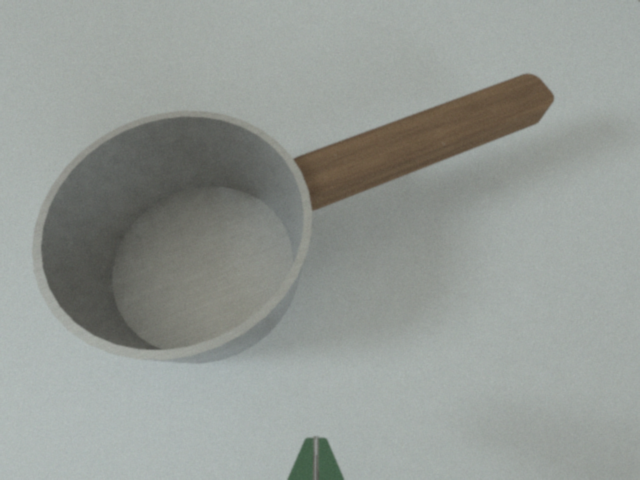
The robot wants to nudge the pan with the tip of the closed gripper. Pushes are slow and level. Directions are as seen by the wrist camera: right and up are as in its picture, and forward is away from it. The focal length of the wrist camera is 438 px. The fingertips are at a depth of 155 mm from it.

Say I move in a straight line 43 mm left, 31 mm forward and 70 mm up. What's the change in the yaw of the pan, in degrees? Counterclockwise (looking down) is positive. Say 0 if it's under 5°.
0

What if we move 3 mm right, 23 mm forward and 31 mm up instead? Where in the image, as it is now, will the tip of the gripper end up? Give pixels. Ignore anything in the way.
(322, 340)

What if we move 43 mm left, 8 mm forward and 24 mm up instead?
(199, 368)

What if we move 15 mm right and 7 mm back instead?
(361, 453)

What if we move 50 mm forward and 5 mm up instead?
(316, 384)
